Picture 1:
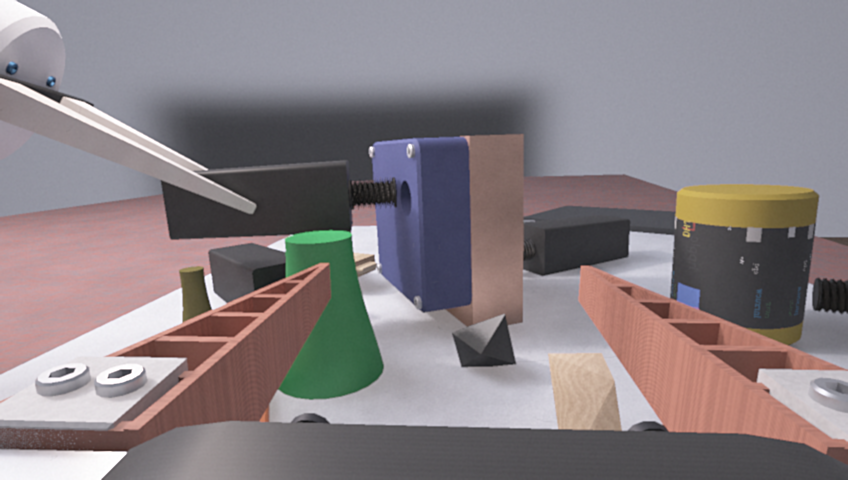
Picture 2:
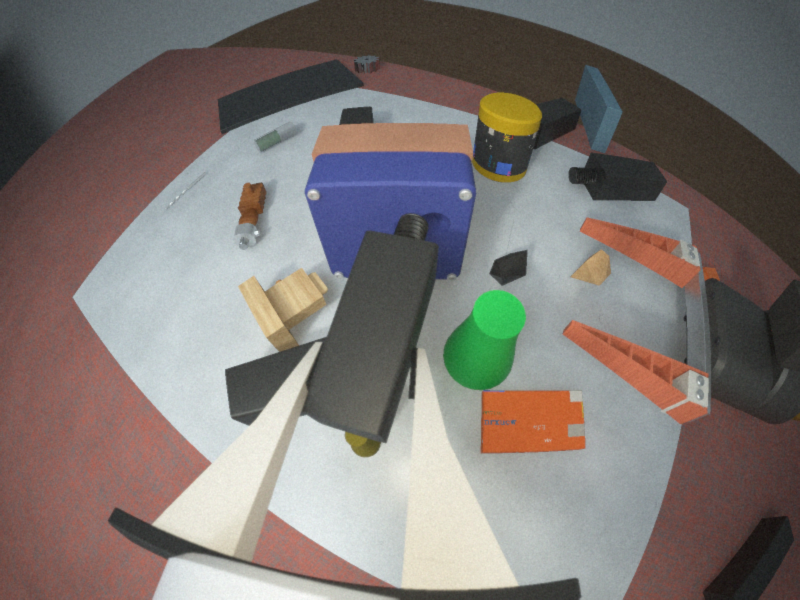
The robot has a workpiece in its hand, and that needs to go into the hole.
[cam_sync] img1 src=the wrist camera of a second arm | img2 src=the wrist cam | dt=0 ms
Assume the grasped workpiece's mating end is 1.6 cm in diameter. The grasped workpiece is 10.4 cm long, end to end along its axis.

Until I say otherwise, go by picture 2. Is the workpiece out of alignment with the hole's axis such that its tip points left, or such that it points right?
right

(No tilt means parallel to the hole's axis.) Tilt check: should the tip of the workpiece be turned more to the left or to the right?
left

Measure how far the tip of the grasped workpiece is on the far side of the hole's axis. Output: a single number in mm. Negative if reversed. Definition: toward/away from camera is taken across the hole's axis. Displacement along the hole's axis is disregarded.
-2.6

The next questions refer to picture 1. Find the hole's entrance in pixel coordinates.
[405, 198]

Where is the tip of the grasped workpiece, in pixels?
[395, 192]

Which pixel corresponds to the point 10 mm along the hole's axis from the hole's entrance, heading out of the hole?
[385, 199]

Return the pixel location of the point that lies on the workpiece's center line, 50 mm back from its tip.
[293, 197]

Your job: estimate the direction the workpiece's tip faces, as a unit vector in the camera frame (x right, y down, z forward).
[0.99, -0.07, 0.12]

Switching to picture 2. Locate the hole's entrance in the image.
[433, 224]

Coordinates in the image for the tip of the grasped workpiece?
[414, 223]

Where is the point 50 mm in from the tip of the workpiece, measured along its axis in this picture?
[385, 308]

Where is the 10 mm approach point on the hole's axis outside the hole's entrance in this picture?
[434, 239]

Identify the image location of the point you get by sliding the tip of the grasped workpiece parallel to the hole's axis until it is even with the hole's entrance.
[414, 220]

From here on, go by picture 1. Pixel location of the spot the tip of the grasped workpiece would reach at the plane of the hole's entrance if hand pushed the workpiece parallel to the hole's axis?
[399, 192]
